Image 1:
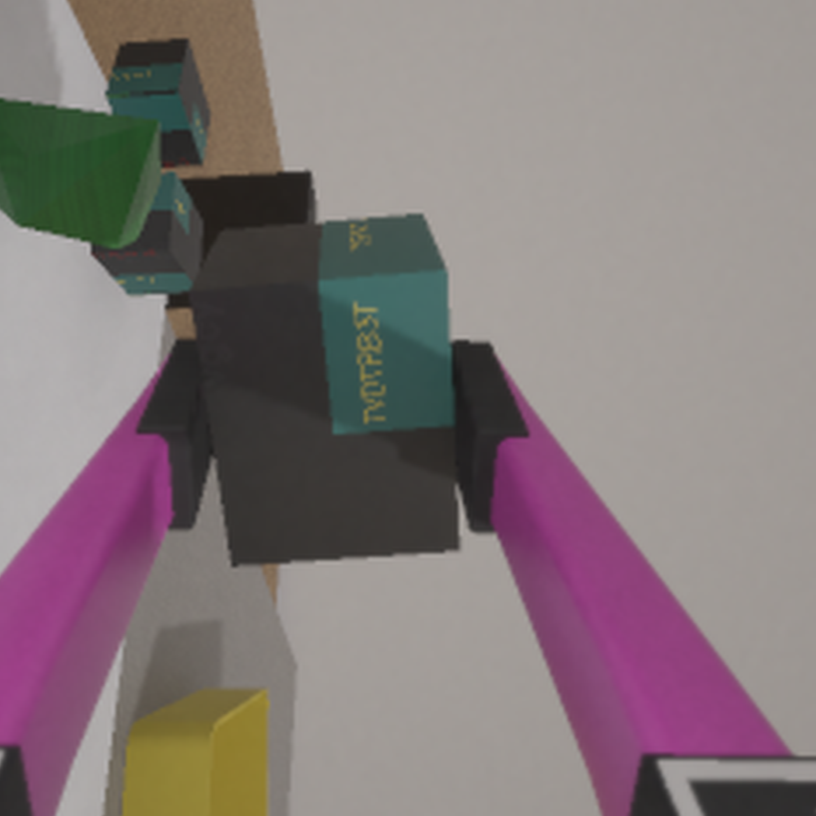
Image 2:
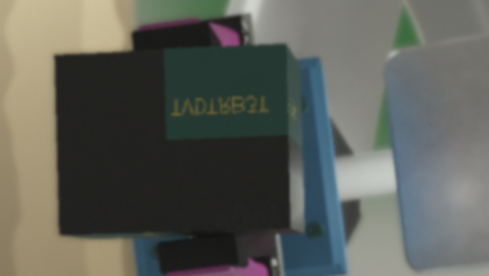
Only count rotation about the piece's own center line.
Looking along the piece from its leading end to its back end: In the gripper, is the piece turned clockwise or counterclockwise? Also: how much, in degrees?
Clockwise, 6°

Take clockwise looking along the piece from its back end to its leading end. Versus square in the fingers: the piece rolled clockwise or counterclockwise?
Counterclockwise

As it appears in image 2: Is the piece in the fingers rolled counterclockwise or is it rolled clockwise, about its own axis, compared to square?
Clockwise
